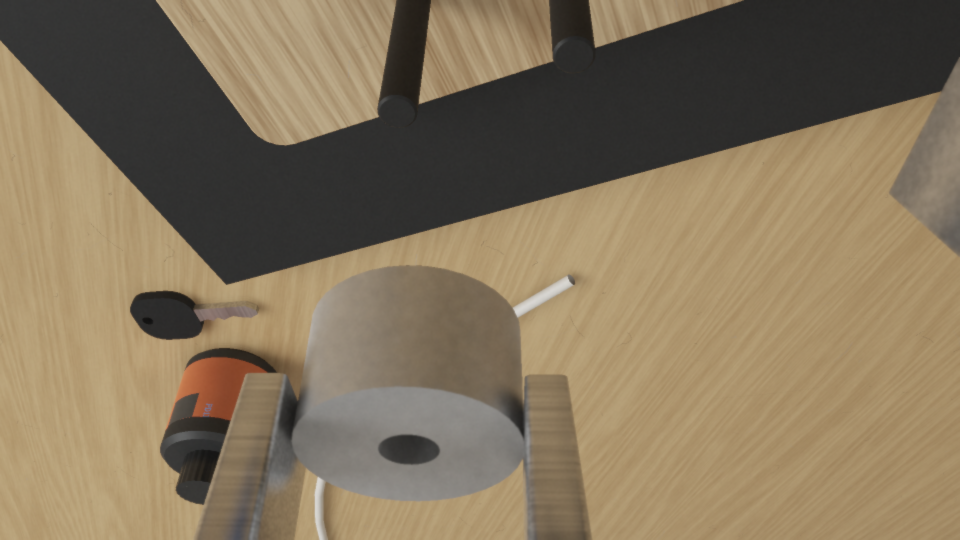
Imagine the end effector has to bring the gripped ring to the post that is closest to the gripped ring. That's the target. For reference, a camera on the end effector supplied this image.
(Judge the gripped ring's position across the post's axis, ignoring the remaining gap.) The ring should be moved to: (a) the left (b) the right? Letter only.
a
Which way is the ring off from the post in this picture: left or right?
right
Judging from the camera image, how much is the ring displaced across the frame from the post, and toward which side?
6.7 mm toward the right
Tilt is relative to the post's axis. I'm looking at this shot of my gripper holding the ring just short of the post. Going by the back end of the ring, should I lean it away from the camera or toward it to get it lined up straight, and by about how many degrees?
Toward the camera, 1.5°
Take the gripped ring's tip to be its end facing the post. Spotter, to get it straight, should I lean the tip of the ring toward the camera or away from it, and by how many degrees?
Away from the camera, 1.5°
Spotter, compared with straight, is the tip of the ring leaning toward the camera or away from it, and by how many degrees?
Toward the camera, 1.5°
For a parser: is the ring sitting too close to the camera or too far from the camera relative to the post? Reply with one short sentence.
It is too far from the camera.
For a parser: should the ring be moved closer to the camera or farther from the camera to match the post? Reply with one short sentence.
It should be moved closer to the camera.
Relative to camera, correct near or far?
Near
